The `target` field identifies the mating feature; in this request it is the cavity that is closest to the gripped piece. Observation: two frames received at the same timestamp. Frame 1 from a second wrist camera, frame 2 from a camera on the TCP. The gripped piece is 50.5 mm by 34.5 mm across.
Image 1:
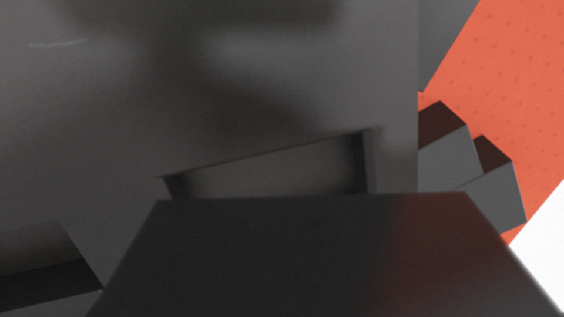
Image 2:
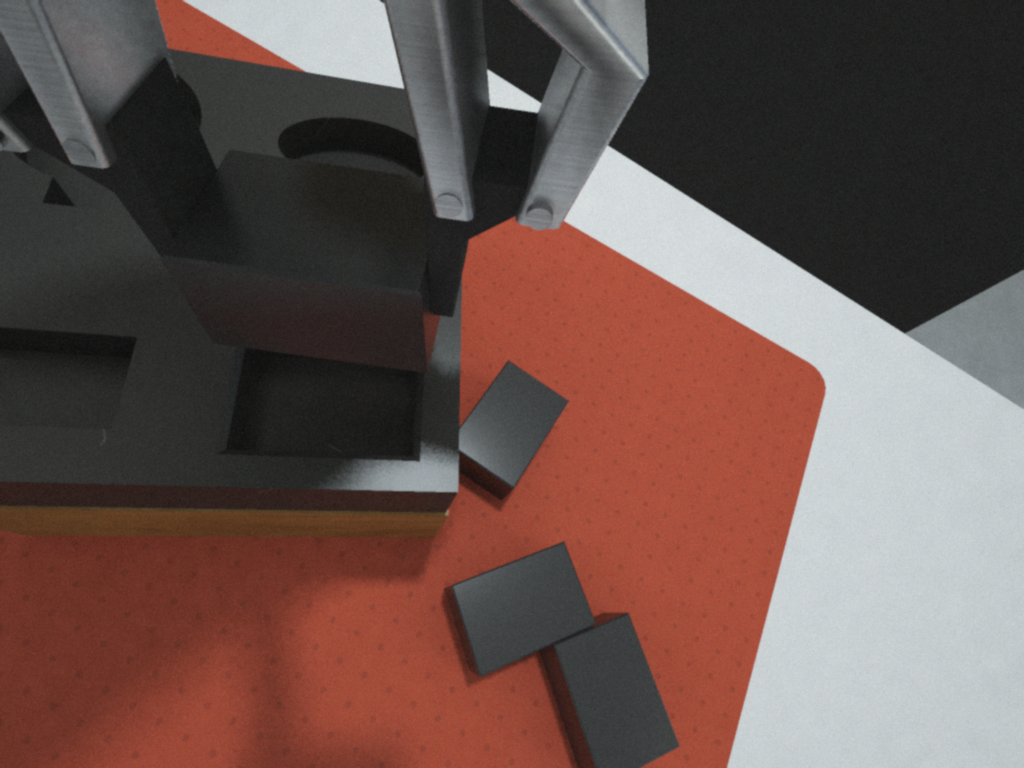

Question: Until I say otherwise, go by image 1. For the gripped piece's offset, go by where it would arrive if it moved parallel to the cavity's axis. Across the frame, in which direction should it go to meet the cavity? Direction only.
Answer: left
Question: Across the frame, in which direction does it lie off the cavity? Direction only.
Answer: right
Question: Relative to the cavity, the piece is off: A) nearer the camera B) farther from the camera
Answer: A
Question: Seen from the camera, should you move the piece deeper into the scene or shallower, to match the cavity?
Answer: Deeper
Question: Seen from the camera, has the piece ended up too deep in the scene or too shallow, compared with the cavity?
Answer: Too shallow
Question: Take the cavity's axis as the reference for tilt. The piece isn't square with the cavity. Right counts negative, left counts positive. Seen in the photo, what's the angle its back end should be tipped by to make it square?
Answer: -7°
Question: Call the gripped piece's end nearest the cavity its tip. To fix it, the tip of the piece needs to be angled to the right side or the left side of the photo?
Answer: It needs to be angled to the left side.
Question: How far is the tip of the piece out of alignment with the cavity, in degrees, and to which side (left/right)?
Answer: 7 degrees, right
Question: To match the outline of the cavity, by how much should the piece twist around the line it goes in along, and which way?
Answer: Anticlockwise, 9°.
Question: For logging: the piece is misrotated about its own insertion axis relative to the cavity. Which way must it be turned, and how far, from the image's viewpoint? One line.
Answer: counterclockwise 9 degrees
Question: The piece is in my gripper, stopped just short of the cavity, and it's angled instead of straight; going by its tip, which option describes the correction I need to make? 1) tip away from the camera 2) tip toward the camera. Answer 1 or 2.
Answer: 2
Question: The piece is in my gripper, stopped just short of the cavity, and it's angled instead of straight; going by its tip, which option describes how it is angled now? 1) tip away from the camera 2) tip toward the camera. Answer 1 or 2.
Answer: 1
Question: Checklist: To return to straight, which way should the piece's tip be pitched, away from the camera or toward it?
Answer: The tip should be pitched 9° toward the camera.
